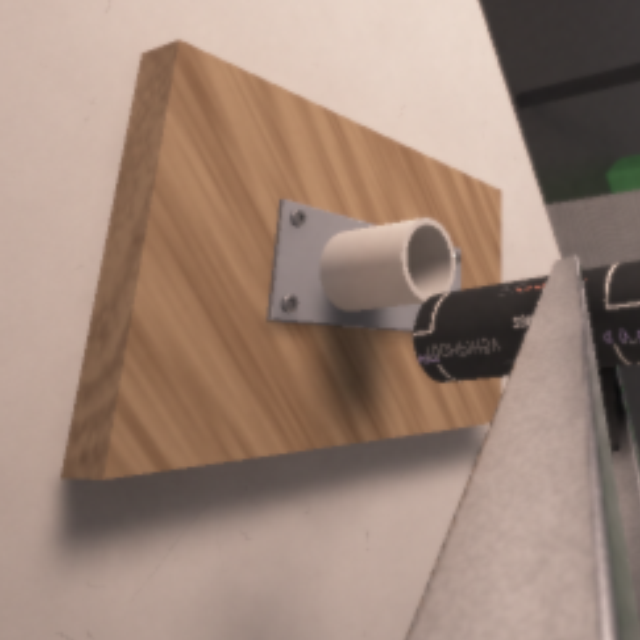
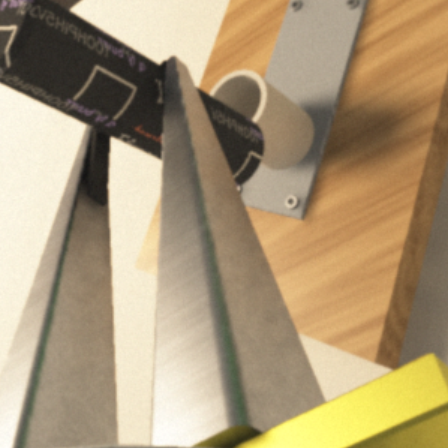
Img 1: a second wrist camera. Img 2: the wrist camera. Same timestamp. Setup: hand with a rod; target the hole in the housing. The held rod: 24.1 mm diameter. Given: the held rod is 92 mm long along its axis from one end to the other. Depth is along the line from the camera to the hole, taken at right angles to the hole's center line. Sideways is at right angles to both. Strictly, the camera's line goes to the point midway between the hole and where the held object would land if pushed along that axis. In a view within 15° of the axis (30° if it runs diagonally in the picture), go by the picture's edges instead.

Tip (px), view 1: (437, 338)
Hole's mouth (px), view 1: (430, 259)
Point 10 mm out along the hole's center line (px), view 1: (454, 256)
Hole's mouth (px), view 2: (234, 103)
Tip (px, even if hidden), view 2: (236, 154)
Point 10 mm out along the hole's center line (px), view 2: (218, 92)
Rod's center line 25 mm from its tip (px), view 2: (185, 127)
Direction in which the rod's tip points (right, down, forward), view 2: [0.70, 0.40, 0.59]
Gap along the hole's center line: 23 mm
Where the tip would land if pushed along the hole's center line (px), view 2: (275, 179)
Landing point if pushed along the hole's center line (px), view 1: (371, 343)
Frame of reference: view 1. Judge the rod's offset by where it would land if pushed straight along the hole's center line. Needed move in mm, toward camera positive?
-30 mm
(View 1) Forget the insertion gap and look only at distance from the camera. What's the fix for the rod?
Move it away from the camera.
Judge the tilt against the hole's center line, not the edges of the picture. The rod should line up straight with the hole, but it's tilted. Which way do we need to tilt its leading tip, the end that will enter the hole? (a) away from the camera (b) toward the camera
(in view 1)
b
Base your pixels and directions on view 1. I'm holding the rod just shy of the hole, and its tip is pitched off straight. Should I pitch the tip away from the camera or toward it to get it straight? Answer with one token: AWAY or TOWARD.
TOWARD
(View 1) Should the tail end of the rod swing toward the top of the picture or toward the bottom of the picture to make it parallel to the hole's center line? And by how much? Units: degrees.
Down, 2°
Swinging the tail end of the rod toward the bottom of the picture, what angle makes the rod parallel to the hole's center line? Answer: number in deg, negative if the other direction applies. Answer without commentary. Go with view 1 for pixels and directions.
+2
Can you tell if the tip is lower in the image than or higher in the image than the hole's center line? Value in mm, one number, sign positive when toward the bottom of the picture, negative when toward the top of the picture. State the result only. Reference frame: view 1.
+24
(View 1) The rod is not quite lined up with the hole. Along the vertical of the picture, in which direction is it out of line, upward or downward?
Downward
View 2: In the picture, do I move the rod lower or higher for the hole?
Move it higher in the picture.
